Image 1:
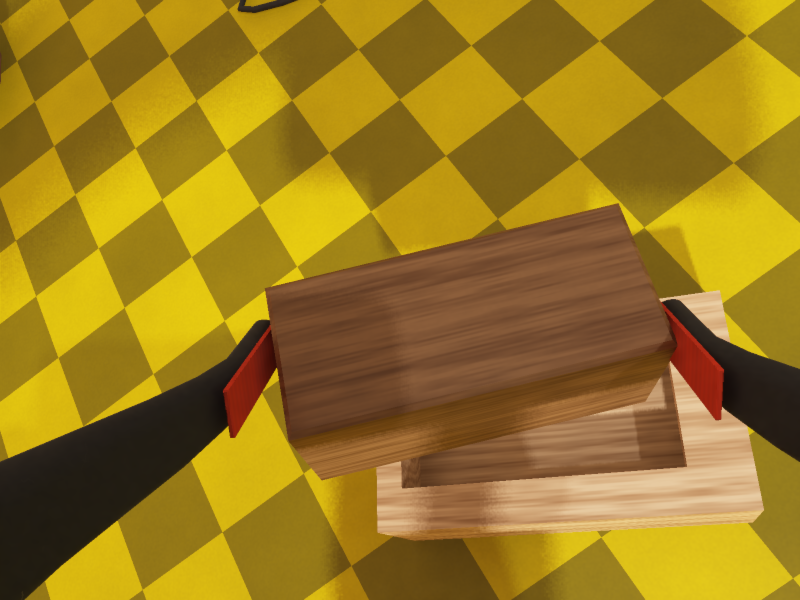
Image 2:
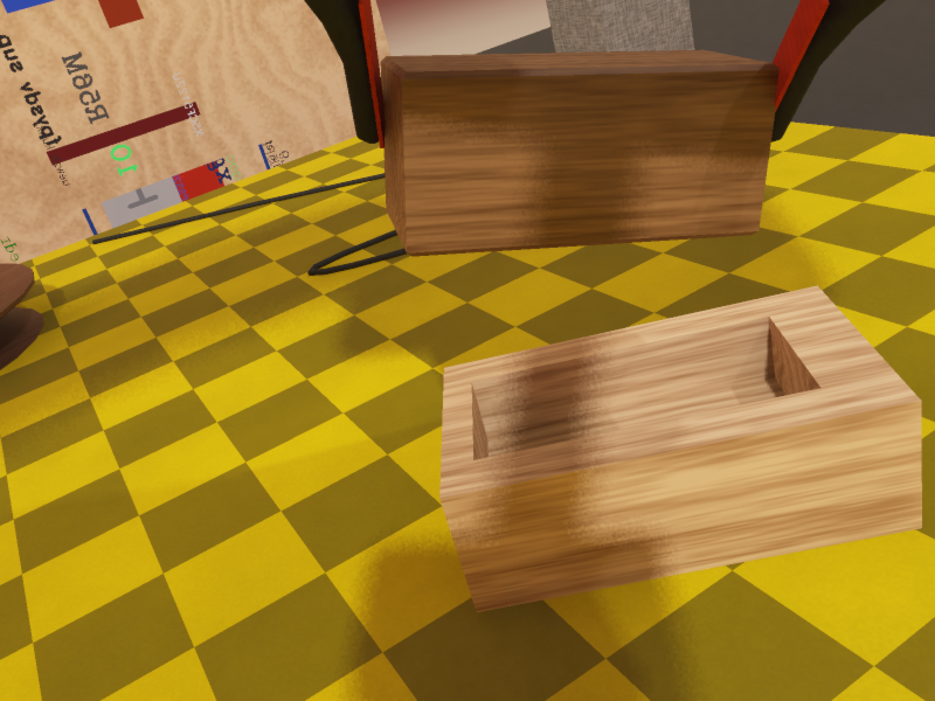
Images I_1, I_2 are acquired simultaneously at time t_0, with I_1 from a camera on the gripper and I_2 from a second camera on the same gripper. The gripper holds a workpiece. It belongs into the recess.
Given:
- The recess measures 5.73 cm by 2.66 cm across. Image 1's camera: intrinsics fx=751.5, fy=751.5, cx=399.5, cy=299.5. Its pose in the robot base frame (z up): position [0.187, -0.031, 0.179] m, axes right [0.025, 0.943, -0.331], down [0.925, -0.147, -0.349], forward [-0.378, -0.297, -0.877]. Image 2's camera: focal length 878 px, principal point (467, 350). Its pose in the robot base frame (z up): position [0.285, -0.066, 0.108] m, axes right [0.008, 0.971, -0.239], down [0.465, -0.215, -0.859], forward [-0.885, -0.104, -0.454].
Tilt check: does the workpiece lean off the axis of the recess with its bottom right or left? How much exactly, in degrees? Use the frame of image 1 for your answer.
left, 14 degrees
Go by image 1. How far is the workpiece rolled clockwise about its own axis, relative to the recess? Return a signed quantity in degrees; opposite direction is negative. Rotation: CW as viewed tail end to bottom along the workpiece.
-12
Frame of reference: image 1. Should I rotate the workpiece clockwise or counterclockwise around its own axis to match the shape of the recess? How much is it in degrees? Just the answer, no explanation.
clockwise, 12 degrees
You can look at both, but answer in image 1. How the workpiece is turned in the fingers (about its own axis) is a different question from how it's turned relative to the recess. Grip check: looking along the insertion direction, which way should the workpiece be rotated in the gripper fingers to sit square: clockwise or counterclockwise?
Clockwise
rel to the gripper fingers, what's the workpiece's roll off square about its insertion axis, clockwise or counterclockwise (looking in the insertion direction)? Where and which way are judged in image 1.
counterclockwise
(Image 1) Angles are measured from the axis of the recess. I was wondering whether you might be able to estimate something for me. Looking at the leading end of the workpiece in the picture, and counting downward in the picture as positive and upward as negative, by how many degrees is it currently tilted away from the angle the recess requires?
+4°
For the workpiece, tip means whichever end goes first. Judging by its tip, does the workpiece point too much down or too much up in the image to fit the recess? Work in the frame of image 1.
down
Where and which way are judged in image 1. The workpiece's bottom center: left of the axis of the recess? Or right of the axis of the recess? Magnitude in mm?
left, 5.6 mm
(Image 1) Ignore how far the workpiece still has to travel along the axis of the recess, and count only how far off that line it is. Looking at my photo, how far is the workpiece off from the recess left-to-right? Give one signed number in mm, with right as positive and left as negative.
-5.6 mm
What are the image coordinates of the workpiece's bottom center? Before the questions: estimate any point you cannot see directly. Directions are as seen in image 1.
(465, 375)
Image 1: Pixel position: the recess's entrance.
(530, 413)
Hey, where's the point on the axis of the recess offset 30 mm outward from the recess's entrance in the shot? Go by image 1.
(499, 375)
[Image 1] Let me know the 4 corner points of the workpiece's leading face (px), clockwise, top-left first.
(305, 353), (593, 283), (637, 399), (326, 475)
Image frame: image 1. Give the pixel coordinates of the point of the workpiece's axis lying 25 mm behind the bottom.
(462, 315)
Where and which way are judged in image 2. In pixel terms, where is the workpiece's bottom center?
(564, 225)
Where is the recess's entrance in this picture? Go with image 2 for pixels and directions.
(629, 384)
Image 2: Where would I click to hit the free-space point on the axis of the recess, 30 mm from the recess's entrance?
(601, 228)
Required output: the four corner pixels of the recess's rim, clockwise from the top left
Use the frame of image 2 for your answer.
(471, 381), (769, 316), (821, 388), (473, 460)
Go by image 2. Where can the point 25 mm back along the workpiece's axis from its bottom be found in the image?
(572, 63)
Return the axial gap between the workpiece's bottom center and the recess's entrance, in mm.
31.8 mm
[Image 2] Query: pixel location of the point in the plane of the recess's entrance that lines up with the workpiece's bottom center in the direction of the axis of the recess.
(598, 390)
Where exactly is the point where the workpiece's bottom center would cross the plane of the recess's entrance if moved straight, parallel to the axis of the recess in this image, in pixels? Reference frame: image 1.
(503, 415)
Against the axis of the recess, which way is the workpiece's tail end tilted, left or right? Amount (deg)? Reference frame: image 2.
right, 14 degrees
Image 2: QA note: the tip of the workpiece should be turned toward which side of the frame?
Right
